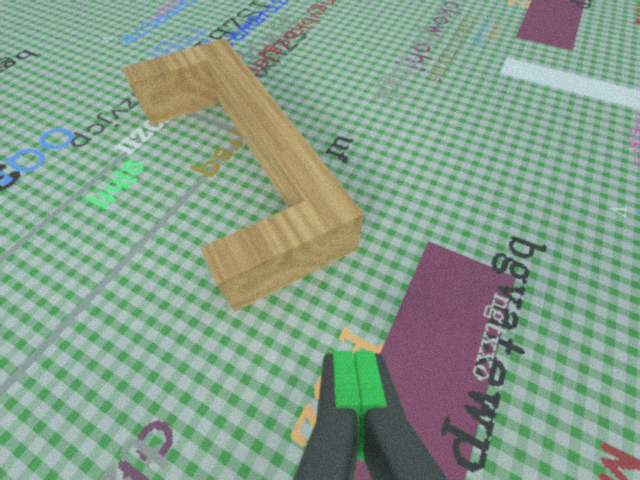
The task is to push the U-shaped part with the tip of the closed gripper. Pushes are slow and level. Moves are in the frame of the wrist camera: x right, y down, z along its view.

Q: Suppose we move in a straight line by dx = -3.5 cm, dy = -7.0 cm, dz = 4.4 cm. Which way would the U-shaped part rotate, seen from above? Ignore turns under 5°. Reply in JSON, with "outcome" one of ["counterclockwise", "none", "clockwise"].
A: {"outcome": "none"}

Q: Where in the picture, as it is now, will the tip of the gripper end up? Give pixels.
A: [271, 191]

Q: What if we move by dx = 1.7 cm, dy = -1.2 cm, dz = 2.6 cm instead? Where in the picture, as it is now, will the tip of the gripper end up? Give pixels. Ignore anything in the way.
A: [387, 323]

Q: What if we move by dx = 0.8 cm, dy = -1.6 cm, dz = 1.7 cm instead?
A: [369, 317]

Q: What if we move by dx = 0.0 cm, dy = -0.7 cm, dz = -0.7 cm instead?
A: [355, 363]

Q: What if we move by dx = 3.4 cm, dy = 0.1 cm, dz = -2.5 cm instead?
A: [489, 417]

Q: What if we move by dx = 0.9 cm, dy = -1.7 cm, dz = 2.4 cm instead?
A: [369, 310]

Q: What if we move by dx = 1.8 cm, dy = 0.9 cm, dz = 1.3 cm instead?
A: [397, 385]
